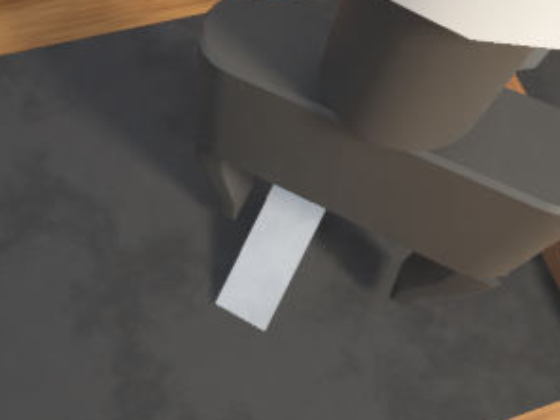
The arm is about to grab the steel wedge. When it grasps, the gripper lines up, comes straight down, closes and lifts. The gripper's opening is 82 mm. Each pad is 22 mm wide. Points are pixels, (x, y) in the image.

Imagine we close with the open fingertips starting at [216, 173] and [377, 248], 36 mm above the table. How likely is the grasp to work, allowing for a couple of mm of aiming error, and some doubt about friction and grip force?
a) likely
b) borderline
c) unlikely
b
